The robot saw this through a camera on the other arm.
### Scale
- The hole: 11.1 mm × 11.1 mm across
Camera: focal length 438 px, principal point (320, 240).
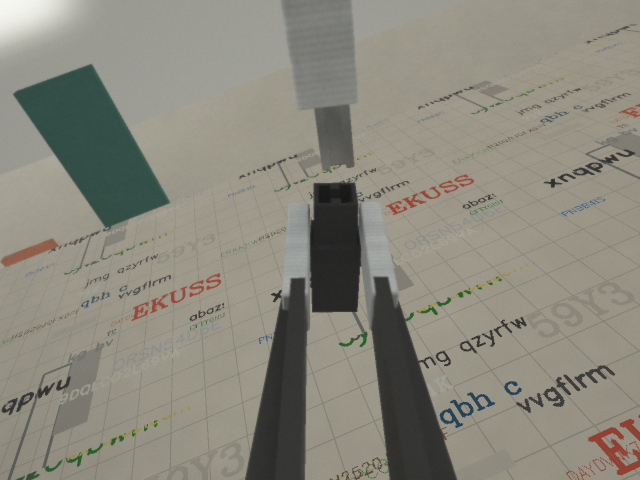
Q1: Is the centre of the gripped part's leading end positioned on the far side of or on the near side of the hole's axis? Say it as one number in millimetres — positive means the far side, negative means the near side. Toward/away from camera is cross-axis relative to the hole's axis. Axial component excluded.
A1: -1.4
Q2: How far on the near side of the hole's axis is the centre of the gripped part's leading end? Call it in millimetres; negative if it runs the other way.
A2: 1.4
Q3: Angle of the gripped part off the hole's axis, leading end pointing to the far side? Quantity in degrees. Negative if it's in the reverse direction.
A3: -1
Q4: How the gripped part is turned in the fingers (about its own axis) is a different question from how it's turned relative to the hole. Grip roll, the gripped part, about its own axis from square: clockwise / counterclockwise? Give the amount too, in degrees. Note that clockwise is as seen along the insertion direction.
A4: 0°
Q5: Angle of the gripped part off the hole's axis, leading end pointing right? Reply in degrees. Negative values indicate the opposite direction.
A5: 6
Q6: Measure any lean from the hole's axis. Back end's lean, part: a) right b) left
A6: b
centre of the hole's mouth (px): (335, 193)
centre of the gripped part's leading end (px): (337, 162)
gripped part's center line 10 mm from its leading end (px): (334, 132)
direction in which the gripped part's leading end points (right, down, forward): [0.12, 0.79, 0.60]
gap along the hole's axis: 12.0 mm
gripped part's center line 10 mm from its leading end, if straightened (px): (338, 132)
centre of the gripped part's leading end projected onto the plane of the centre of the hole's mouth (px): (337, 195)
